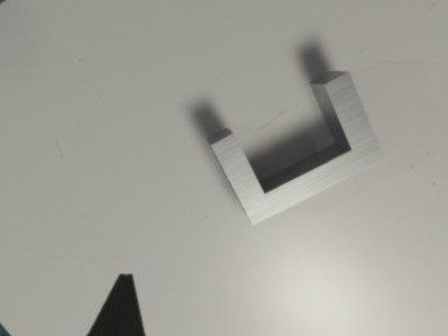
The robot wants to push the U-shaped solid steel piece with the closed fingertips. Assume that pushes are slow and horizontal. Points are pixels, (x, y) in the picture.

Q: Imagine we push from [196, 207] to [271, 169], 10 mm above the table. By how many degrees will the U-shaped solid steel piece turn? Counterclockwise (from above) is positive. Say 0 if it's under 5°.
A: 0
